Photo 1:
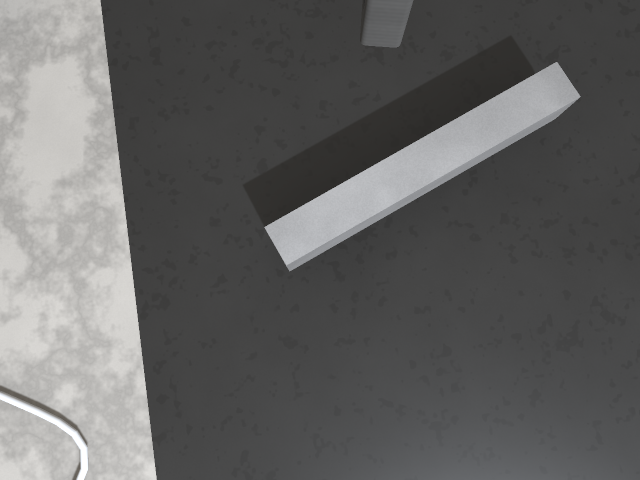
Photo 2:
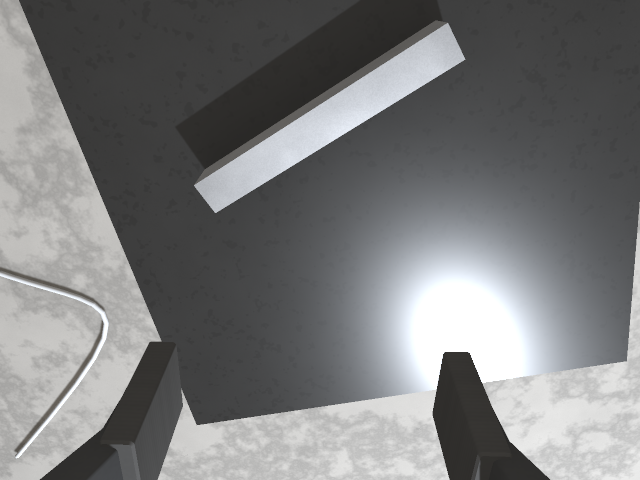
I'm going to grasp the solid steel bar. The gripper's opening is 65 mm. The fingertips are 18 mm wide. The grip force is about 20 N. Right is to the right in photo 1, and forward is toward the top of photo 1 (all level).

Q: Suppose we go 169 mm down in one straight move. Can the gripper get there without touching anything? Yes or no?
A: Yes
